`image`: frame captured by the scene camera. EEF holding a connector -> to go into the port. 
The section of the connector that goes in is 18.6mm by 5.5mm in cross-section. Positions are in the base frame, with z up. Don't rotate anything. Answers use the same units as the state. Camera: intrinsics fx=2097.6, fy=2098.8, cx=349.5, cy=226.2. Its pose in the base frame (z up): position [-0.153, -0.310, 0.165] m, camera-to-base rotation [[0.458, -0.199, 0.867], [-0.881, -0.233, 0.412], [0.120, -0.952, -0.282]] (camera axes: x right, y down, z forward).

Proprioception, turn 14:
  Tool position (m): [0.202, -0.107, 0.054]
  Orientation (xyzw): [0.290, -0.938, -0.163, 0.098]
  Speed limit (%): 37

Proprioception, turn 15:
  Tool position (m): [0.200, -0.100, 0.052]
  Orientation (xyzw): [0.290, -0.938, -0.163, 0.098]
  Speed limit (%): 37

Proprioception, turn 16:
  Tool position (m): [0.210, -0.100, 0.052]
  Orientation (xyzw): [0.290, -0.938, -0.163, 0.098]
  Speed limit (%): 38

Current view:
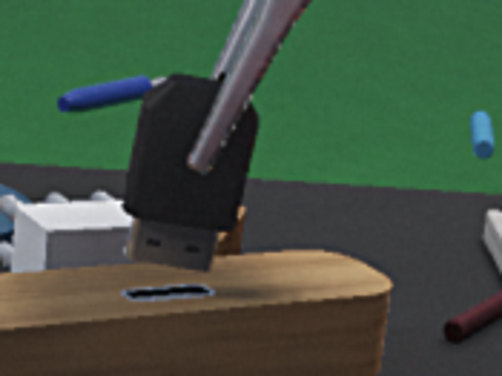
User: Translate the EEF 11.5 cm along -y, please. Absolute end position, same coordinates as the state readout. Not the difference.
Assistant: [0.210, -0.215, 0.052]
